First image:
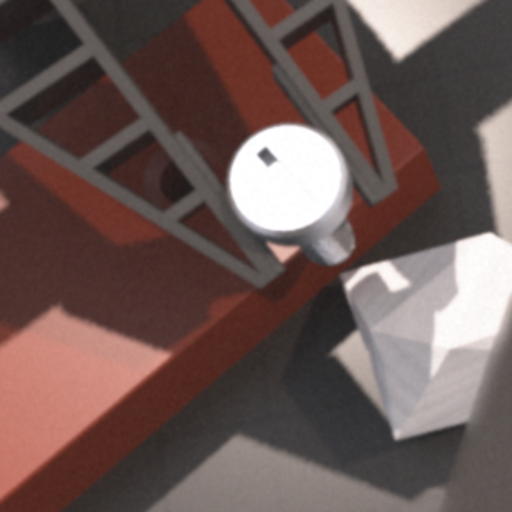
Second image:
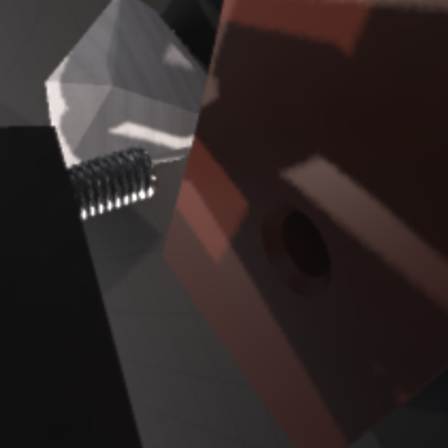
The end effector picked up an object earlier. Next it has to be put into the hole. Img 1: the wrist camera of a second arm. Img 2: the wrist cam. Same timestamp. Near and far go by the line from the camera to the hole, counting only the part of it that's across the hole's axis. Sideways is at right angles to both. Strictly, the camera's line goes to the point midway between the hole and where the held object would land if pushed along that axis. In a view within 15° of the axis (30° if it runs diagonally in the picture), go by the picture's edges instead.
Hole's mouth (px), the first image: [183, 175]
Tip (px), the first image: [328, 241]
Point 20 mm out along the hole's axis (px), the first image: [138, 126]
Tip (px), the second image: [144, 170]
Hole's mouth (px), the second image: [294, 251]
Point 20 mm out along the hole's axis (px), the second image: [149, 327]
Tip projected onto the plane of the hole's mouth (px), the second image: [168, 160]
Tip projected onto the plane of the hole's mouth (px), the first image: [334, 249]

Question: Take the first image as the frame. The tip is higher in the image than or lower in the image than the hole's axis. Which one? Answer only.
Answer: Lower

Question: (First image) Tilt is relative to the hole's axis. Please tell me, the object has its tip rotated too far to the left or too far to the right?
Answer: Too far to the left.

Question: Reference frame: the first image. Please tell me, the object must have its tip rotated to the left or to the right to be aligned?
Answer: To the right.

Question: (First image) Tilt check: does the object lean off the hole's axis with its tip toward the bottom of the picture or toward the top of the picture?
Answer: Up
